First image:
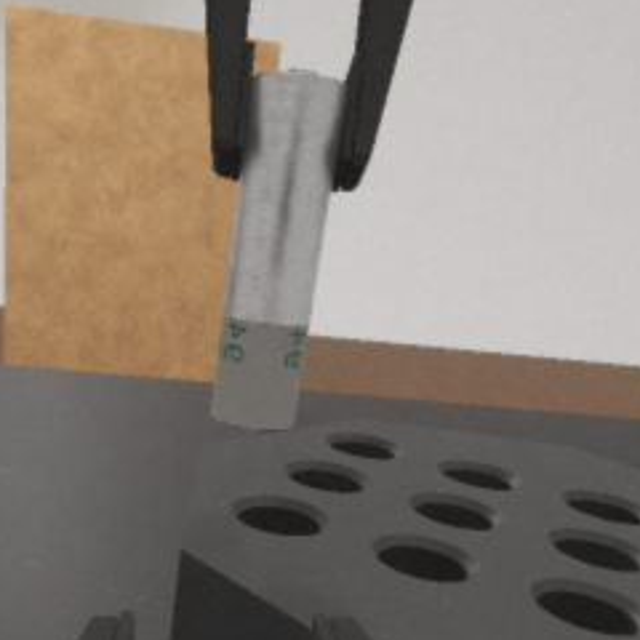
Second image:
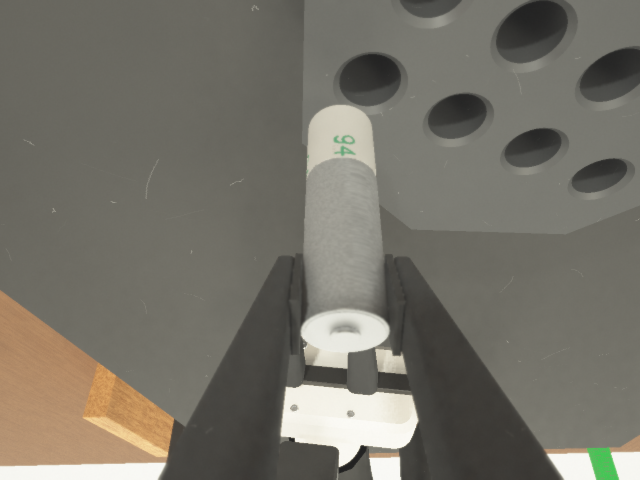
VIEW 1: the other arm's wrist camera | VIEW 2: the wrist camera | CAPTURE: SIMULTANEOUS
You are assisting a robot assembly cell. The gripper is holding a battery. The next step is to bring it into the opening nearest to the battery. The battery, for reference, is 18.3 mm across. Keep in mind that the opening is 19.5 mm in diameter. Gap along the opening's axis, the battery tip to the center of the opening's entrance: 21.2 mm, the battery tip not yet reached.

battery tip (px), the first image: [251, 420]
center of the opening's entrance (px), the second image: [370, 85]
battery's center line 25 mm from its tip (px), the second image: [341, 192]
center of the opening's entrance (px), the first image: [280, 514]
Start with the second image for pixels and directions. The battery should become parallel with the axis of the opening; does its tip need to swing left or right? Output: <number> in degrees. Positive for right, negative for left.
0
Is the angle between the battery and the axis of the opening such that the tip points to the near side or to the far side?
far side
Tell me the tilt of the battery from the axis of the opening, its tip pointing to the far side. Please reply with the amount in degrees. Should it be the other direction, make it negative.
4
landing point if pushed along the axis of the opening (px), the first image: [238, 509]
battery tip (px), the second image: [340, 130]
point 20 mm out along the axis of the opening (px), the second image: [374, 128]
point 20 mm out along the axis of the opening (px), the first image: [295, 431]
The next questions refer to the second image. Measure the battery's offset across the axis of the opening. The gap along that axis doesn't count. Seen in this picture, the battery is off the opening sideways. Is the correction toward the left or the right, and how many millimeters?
Toward the right, 10 mm
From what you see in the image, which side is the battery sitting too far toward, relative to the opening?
The left
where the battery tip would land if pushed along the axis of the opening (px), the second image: [338, 84]
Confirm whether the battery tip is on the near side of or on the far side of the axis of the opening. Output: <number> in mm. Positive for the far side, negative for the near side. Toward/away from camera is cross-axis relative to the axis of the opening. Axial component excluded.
-1
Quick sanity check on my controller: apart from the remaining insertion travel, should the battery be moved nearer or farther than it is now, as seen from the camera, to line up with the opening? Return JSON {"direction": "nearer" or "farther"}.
{"direction": "farther"}
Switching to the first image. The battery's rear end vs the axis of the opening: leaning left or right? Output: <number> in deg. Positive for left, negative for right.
1
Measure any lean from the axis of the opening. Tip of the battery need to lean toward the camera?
No
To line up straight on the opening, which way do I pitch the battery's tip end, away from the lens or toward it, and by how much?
Away from the lens, 4°
